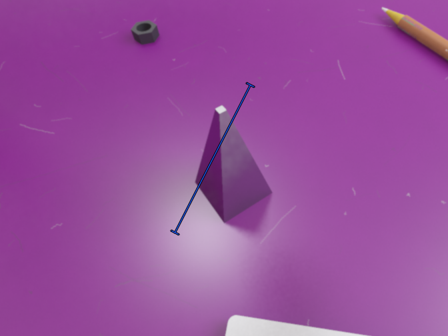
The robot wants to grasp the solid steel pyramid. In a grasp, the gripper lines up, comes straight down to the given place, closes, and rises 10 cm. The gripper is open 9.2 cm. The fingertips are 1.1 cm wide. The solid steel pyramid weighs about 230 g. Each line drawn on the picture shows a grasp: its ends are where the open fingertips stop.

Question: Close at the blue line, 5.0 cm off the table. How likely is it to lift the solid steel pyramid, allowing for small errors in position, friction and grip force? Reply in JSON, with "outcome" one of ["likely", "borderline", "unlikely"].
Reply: {"outcome": "likely"}
